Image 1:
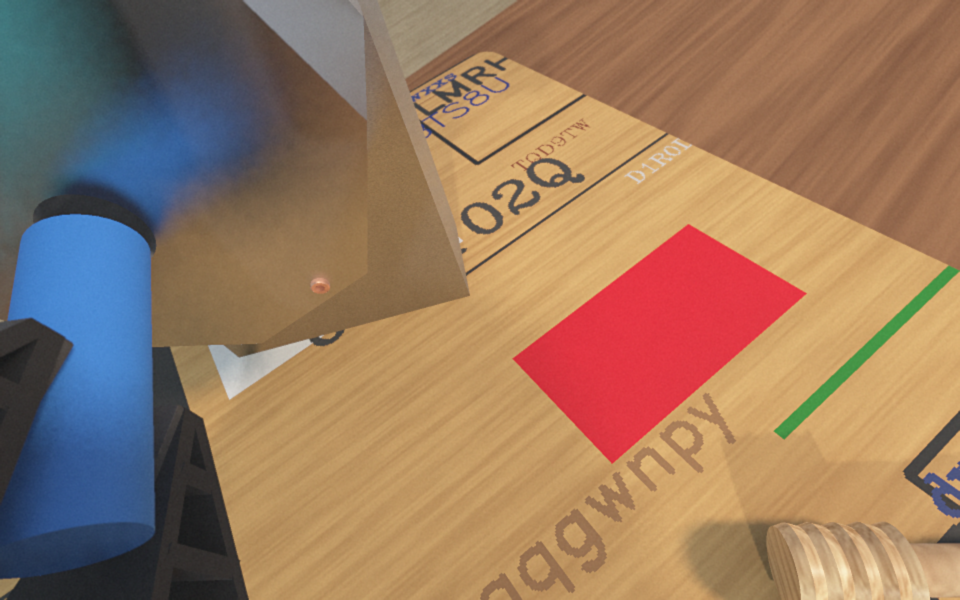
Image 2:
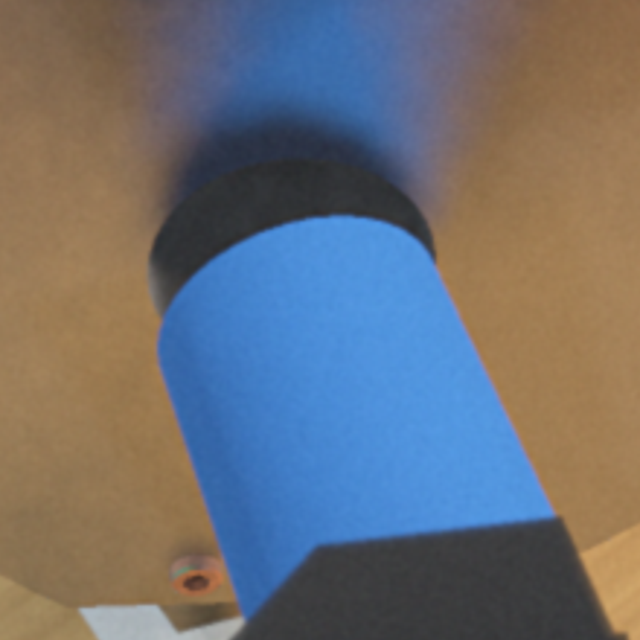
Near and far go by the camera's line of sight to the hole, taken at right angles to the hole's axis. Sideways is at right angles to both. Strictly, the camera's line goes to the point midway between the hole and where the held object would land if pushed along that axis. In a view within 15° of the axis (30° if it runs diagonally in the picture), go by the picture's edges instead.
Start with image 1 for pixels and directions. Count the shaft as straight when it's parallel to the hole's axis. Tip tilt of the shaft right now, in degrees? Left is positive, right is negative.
+12°
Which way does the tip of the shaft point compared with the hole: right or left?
Left
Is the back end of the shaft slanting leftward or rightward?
It slants rightward.
